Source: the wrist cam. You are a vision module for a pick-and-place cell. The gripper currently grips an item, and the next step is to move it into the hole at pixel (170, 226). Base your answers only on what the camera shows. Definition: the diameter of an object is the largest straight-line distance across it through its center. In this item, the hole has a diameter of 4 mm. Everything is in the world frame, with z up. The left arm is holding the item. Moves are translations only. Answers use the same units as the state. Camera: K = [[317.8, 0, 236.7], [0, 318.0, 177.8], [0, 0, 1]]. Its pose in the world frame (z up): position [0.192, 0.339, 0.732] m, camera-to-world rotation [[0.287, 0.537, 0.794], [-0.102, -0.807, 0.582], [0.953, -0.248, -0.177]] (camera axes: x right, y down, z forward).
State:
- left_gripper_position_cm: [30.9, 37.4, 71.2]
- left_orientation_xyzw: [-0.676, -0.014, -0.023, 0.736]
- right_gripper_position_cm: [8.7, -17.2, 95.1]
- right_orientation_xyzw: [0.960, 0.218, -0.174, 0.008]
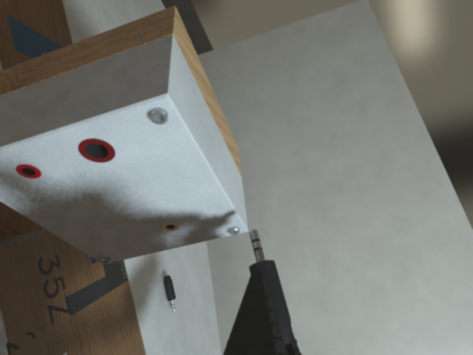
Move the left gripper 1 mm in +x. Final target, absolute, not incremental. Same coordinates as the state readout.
[31.0, 37.4, 71.2]
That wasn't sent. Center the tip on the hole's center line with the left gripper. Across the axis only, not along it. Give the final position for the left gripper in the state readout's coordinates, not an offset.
[31.0, 37.4, 67.5]
